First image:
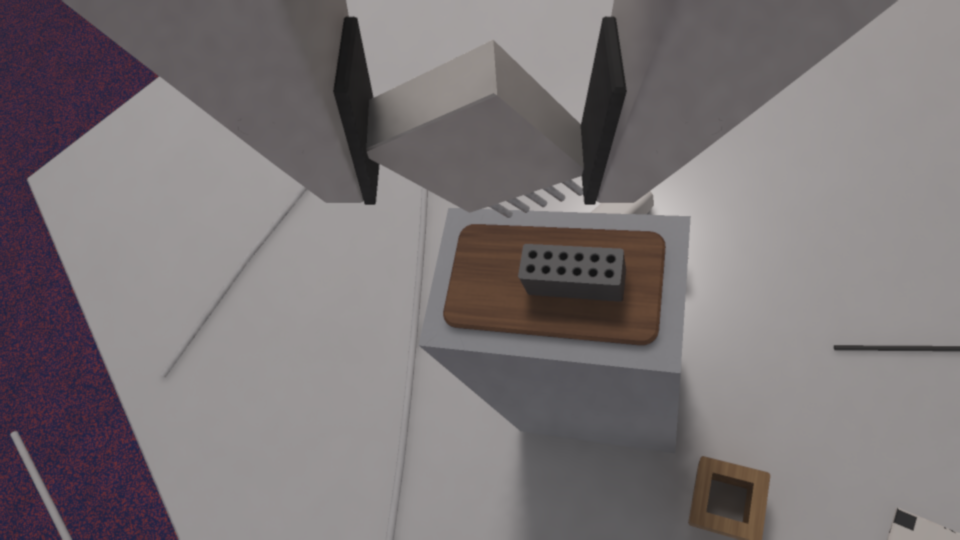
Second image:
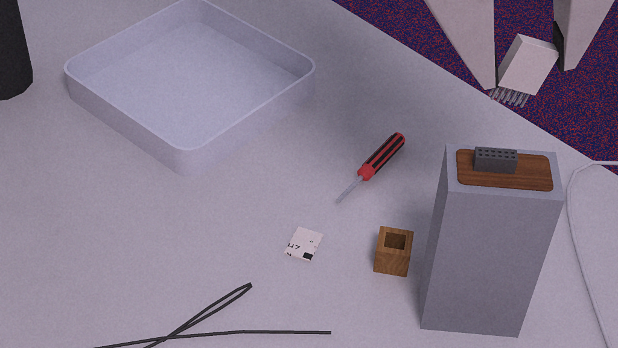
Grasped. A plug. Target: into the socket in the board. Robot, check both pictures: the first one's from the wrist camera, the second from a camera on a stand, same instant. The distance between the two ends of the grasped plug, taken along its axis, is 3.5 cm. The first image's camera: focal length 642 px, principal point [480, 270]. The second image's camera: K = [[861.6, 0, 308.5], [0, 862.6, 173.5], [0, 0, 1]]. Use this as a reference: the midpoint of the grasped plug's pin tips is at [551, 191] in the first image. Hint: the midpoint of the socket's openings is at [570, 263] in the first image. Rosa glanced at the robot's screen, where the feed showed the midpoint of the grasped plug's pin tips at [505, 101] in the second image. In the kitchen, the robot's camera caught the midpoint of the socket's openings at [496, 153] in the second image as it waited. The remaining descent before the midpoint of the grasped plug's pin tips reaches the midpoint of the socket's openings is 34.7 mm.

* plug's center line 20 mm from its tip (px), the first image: [488, 146]
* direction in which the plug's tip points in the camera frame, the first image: [0.56, 0.24, 0.79]
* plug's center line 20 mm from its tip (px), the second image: [524, 68]
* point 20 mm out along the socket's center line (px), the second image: [503, 125]
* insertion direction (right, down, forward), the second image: [-0.03, 0.72, 0.69]
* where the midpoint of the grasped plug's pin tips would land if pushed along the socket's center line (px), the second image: [493, 151]
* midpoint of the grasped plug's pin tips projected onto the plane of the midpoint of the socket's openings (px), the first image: [577, 270]
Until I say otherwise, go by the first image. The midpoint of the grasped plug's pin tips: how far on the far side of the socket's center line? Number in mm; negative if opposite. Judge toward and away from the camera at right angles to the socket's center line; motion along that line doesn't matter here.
-2.0
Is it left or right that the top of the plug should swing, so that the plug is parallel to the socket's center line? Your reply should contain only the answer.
right
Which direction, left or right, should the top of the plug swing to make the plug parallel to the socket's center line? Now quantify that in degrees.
right, 20°
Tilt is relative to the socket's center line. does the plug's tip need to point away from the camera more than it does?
no
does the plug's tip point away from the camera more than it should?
yes
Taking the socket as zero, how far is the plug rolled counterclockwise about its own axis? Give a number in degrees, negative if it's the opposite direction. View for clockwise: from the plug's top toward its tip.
11
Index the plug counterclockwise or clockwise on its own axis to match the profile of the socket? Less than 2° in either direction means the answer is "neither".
clockwise
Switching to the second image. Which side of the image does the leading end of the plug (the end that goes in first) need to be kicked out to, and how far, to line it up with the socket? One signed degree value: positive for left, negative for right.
-15°
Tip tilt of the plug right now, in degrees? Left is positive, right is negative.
+15°
